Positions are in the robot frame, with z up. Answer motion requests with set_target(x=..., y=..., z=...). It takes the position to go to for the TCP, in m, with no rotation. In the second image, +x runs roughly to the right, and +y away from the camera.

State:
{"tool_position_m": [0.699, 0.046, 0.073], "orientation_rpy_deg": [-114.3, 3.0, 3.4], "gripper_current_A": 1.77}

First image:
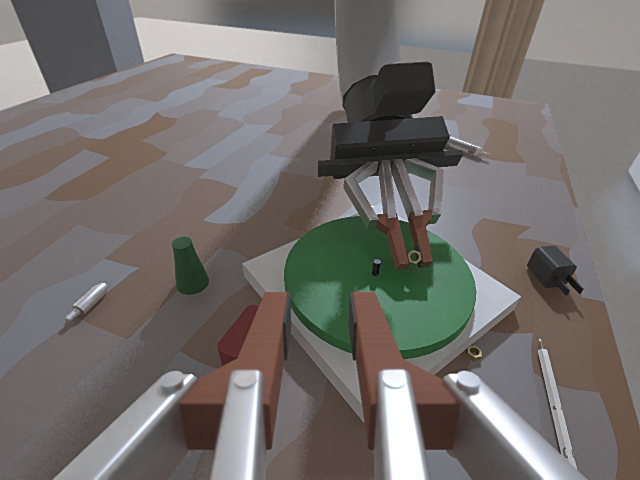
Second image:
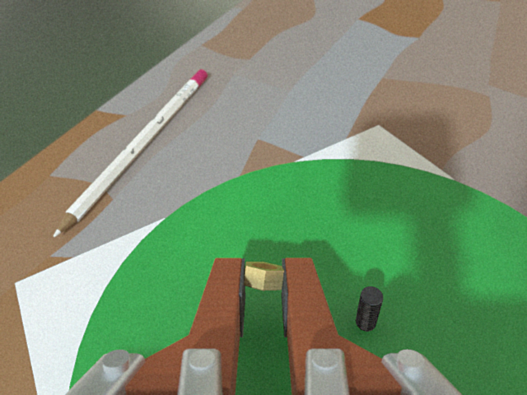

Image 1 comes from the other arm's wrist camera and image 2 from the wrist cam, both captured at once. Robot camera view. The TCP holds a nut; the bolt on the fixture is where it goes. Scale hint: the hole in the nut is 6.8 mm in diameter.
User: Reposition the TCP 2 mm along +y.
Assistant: set_target(x=0.699, y=0.048, z=0.073)
